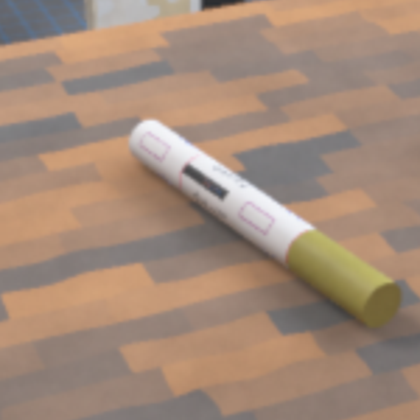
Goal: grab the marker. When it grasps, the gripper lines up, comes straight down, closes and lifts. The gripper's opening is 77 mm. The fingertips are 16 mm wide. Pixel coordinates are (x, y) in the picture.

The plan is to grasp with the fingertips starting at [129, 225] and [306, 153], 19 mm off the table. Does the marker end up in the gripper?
No
